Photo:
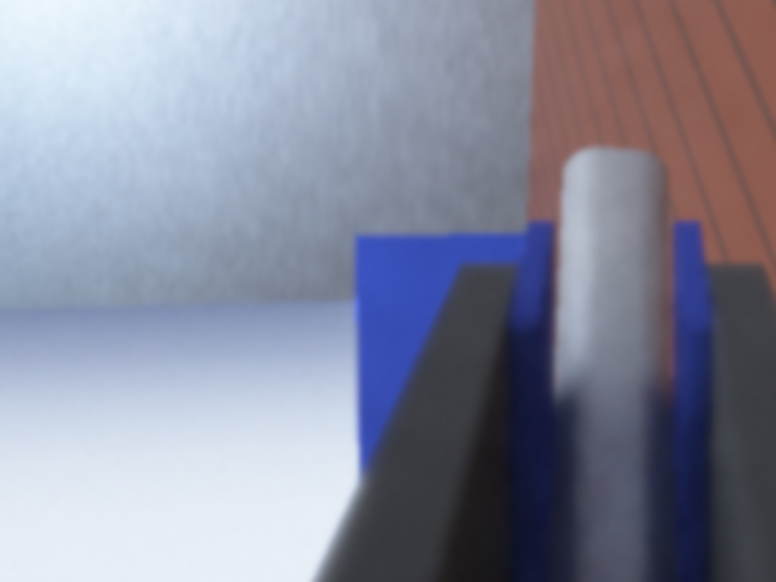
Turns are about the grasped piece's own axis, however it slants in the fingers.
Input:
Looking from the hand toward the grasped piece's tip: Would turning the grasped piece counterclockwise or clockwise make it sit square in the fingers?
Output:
Counterclockwise
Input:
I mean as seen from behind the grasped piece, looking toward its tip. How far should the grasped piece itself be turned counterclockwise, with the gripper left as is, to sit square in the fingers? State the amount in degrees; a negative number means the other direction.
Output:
+4.7
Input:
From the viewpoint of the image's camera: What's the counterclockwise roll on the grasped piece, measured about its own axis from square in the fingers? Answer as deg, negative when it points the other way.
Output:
-4.7
